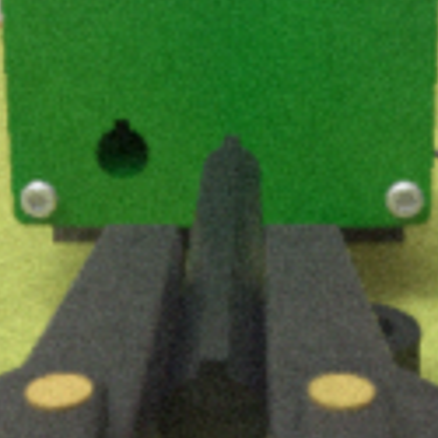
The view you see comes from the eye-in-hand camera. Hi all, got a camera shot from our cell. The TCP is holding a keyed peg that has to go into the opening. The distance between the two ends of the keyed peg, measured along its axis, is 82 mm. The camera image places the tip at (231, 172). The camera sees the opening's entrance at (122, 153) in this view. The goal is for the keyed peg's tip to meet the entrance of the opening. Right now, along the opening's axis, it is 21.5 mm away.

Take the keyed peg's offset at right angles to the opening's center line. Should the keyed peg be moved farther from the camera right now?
Yes

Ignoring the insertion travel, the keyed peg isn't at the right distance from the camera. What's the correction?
Move it farther from the camera.

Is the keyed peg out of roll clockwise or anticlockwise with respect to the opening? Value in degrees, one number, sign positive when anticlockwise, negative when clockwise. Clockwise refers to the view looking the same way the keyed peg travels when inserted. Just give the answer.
0
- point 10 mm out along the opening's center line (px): (115, 167)
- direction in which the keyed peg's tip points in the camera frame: [0.00, -0.23, 0.97]
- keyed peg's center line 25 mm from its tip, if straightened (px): (227, 220)
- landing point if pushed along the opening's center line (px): (234, 141)
